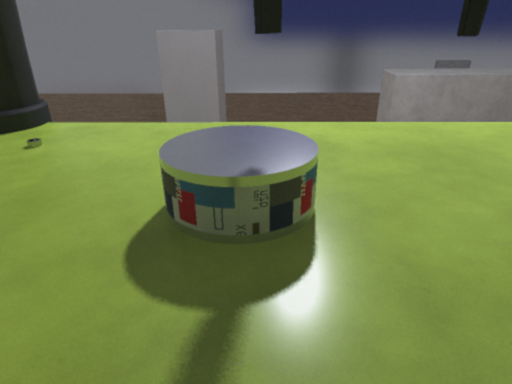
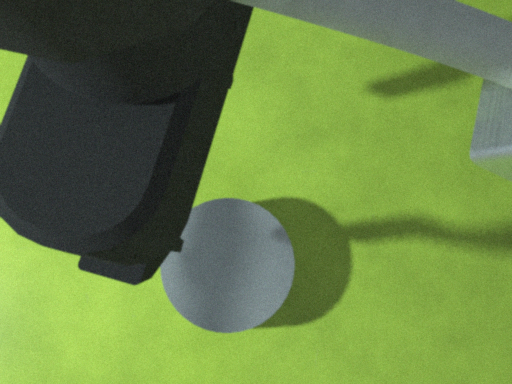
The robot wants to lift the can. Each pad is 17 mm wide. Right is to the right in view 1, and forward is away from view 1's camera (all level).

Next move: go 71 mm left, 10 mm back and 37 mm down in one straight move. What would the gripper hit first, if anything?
Nothing
